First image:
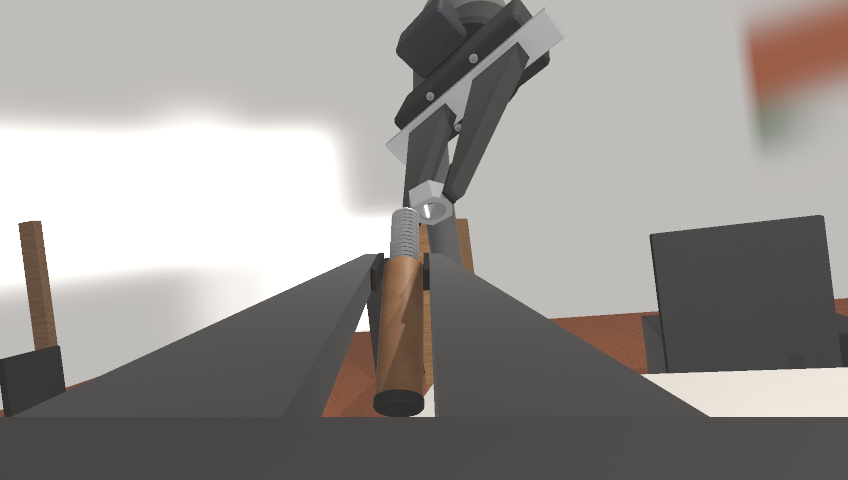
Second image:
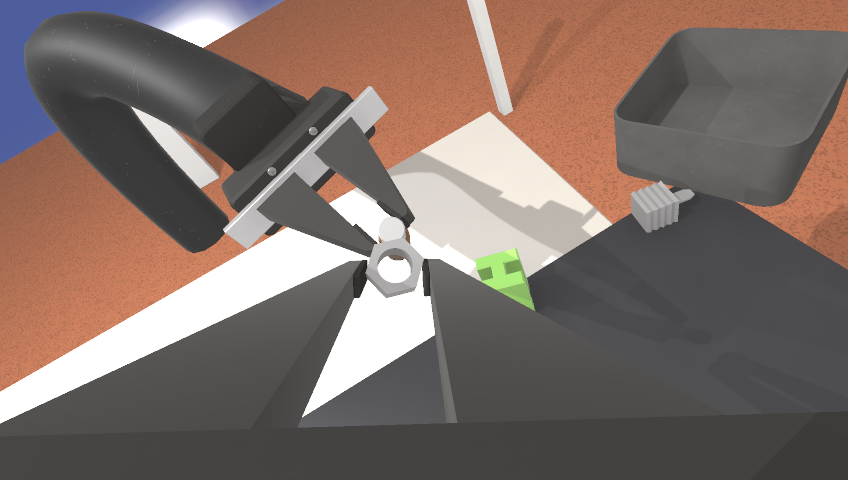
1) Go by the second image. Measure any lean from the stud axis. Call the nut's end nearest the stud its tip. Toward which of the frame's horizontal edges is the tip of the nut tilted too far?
Toward the bottom edge
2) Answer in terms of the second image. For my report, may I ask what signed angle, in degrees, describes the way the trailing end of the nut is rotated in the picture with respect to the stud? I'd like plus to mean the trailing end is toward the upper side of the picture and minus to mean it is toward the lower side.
+9°
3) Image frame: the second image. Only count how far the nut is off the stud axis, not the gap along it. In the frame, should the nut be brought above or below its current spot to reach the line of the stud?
Above
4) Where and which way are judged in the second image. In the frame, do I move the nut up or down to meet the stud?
up
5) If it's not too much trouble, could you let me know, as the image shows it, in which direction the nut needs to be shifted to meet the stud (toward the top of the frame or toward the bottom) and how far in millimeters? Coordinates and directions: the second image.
Toward the top of the frame, 15.3 mm
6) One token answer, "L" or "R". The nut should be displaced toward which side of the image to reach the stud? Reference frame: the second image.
L
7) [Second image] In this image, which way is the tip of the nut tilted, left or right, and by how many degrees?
Left, 5 degrees
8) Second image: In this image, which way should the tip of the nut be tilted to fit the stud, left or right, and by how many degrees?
Right, 5 degrees
